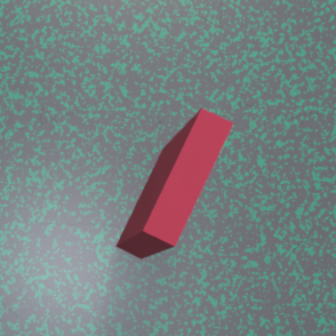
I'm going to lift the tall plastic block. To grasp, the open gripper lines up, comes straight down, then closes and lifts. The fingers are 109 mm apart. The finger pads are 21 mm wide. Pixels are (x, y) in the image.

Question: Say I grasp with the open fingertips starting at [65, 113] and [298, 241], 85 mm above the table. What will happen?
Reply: It's held firmly, and lifts cleanly.
